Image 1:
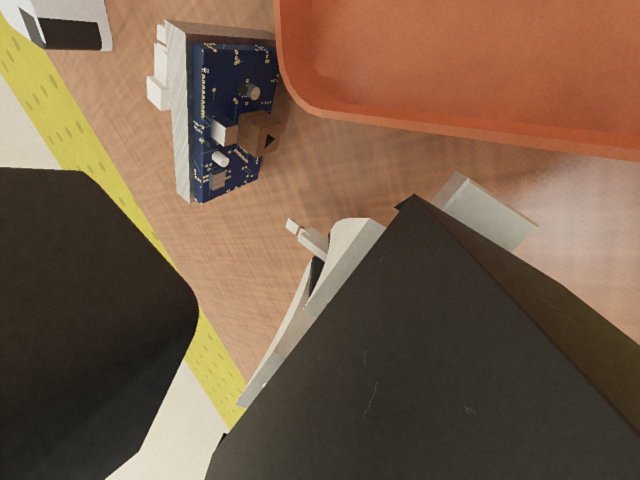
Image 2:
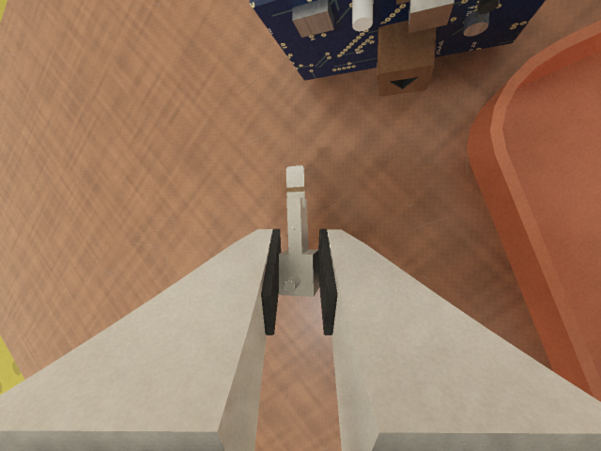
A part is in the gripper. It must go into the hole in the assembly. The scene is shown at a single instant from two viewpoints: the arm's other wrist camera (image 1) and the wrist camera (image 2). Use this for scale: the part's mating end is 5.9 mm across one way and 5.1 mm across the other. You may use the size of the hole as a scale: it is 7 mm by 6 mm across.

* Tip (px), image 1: (288, 221)
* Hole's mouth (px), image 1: (269, 140)
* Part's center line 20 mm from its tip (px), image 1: (319, 245)
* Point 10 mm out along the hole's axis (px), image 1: (286, 153)
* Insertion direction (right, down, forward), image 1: [-0.78, -0.60, 0.19]
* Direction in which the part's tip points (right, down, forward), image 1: [-0.77, -0.59, 0.25]
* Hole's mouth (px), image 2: (403, 82)
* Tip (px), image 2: (296, 166)
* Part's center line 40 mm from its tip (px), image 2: (300, 286)
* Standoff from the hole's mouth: 21 mm
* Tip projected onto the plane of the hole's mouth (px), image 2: (296, 99)
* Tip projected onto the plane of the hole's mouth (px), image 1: (257, 196)

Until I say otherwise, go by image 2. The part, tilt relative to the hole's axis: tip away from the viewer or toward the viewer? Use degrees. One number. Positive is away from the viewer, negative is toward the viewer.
3

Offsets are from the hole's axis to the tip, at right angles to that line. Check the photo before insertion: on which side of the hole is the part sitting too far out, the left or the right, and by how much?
The left, 31 mm

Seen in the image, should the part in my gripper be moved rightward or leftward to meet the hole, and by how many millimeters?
Rightward, 31 mm

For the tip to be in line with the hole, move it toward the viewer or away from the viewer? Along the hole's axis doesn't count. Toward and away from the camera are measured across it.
Toward

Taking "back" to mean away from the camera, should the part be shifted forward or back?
forward

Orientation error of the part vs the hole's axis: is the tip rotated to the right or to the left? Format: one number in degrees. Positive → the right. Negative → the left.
-2

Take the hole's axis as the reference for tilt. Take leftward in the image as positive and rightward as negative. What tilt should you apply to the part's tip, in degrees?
-2°

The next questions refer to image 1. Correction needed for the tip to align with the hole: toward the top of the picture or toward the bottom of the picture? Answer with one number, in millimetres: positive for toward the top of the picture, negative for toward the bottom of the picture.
24

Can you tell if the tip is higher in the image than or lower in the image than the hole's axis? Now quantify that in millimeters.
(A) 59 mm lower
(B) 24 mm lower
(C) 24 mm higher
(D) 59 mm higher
B

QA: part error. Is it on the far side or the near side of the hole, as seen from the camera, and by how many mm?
Far side, 21 mm

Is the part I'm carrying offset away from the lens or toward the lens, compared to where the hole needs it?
It's offset away from the lens.
